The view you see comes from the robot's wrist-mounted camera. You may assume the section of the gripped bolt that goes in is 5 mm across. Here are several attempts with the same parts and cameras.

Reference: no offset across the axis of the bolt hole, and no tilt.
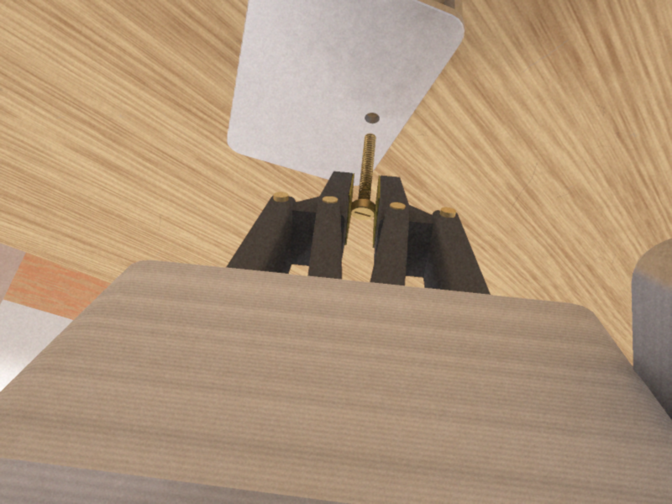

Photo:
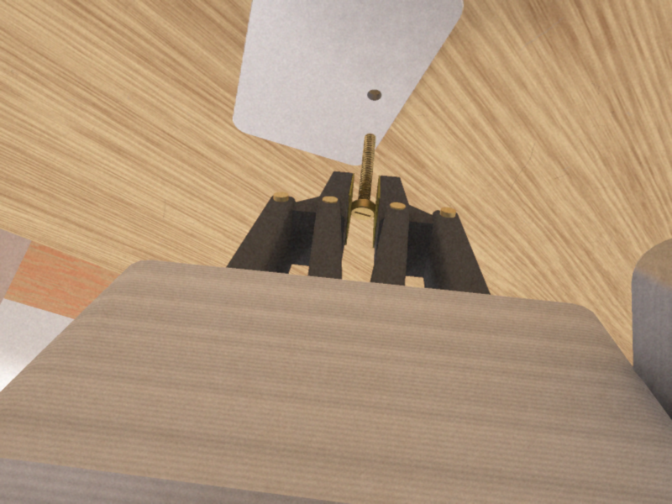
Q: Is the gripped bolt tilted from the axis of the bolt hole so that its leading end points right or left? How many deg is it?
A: 0°
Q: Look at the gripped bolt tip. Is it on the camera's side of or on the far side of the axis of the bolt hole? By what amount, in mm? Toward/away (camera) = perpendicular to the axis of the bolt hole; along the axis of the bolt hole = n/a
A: 0 mm
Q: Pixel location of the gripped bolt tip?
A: (370, 136)
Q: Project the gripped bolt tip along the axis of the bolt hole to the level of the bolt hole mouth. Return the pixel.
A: (374, 95)

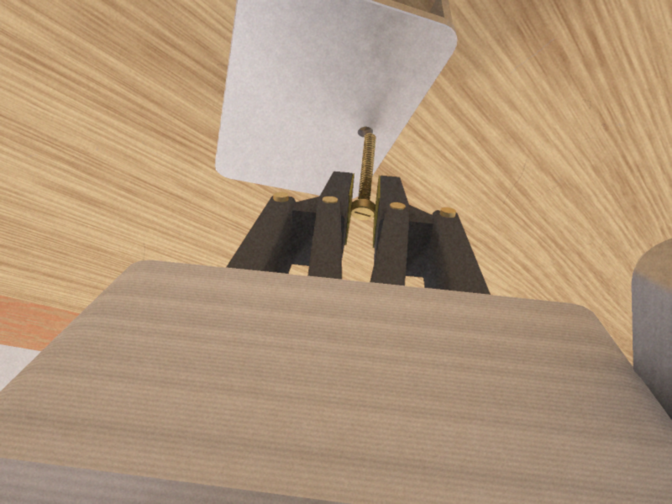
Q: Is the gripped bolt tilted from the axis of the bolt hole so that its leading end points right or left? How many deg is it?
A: right, 6°
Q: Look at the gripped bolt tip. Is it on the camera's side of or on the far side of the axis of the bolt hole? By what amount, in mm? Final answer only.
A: far side, 1 mm
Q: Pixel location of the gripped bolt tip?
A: (370, 136)
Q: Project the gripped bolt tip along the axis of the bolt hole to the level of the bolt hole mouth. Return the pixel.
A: (370, 132)

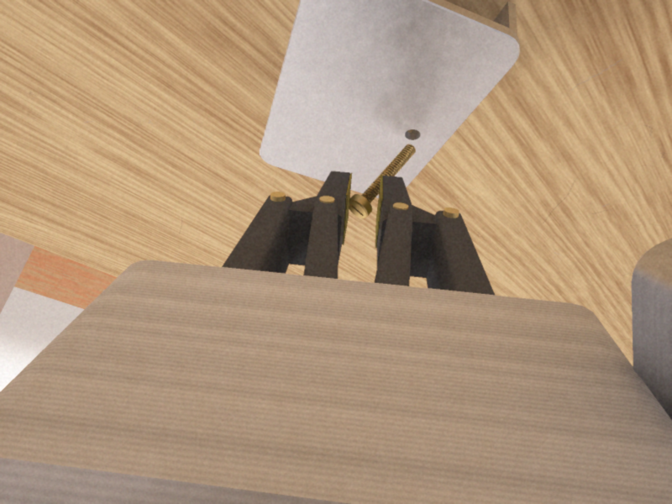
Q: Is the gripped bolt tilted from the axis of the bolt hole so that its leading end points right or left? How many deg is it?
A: right, 29°
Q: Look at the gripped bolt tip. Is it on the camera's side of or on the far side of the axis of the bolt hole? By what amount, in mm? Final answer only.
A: far side, 1 mm
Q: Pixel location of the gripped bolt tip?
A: (411, 148)
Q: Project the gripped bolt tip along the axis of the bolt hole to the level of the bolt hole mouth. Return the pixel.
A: (412, 136)

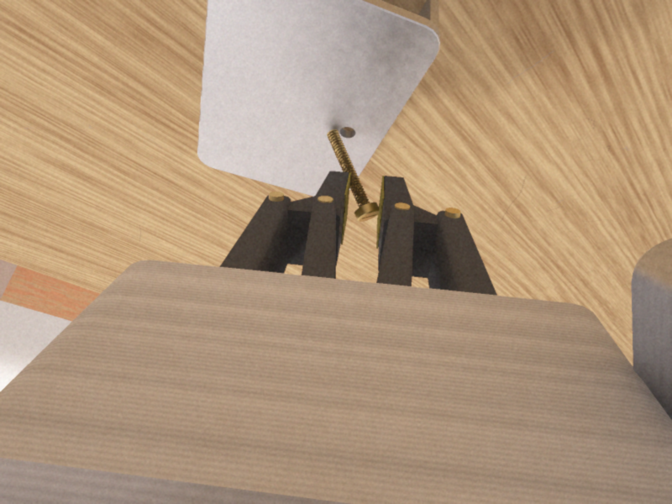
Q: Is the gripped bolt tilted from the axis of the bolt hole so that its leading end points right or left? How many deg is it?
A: left, 30°
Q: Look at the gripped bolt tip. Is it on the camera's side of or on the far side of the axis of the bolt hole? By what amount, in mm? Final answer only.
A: 0 mm
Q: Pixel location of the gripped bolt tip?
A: (332, 132)
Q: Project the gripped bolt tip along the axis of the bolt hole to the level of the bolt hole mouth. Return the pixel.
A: (332, 130)
